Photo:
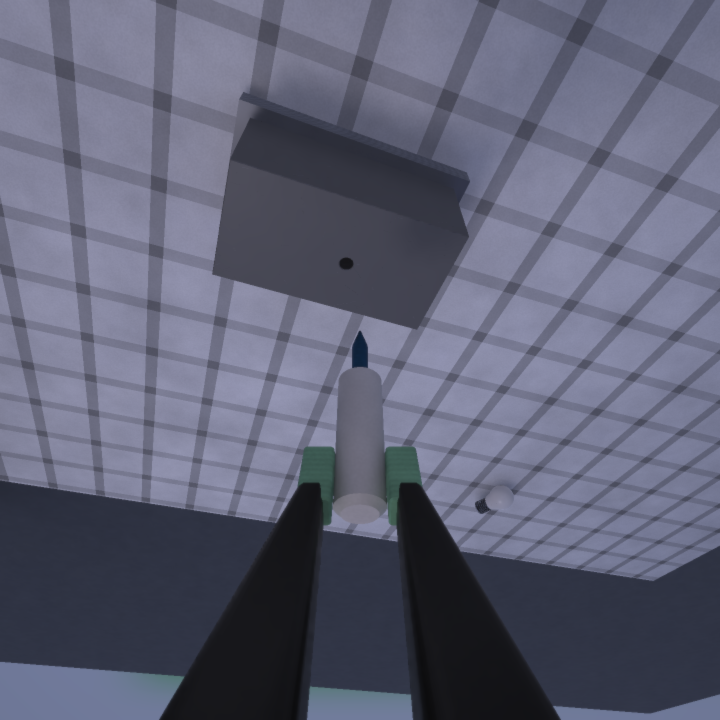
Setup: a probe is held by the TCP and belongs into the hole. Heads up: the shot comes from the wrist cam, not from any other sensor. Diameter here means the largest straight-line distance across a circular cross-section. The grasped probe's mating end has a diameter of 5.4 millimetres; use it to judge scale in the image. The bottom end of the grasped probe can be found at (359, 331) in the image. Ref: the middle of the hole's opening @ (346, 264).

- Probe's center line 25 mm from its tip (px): (359, 381)
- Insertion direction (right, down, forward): [0.00, -0.70, 0.72]
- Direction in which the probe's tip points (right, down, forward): [0.00, -0.70, 0.72]
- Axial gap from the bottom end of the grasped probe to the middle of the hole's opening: 43.4 mm
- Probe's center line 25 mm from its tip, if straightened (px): (359, 381)
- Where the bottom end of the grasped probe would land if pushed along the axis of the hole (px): (359, 265)
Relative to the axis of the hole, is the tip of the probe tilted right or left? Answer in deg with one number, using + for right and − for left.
0
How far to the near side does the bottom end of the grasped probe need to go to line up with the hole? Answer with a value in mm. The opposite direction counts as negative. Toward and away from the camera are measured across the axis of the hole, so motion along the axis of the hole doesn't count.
0.3
